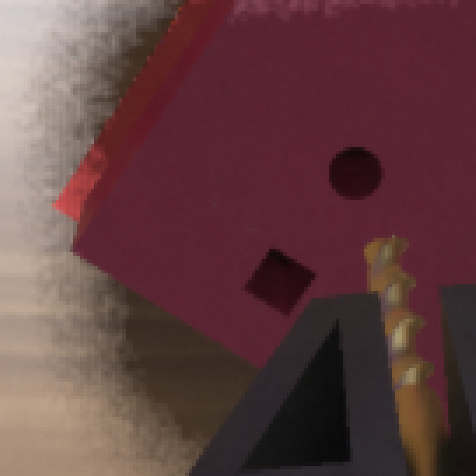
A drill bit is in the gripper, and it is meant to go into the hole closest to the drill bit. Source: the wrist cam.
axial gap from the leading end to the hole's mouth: 35 mm
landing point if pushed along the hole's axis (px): [368, 134]
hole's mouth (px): [355, 173]
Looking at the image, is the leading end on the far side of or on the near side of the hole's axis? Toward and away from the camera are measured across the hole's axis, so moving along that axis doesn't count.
near side
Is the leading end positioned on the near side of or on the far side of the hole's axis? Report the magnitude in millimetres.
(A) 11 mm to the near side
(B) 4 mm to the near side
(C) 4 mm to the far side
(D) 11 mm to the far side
B
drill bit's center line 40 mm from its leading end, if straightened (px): [419, 444]
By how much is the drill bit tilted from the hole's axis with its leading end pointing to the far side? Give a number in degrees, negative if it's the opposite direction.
0
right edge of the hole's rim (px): [382, 169]
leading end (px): [386, 247]
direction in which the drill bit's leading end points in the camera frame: [-0.01, -0.28, 0.96]
